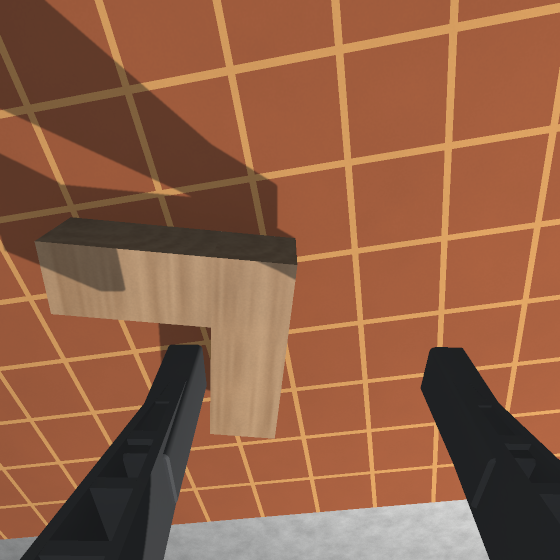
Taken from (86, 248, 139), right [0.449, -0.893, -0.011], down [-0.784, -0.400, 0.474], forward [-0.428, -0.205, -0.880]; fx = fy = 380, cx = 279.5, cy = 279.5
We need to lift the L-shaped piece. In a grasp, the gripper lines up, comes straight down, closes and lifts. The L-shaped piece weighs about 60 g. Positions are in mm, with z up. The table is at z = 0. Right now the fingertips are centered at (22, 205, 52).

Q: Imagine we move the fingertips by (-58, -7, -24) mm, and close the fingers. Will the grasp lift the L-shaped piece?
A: No

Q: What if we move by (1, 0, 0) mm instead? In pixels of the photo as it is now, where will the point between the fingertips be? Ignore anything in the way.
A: (316, 365)

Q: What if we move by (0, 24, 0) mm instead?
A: (241, 338)

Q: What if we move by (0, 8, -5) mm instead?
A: (289, 347)

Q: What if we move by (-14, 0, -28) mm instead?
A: (290, 344)

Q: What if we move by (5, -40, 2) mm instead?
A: (436, 406)

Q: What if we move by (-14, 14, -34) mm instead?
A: (258, 319)
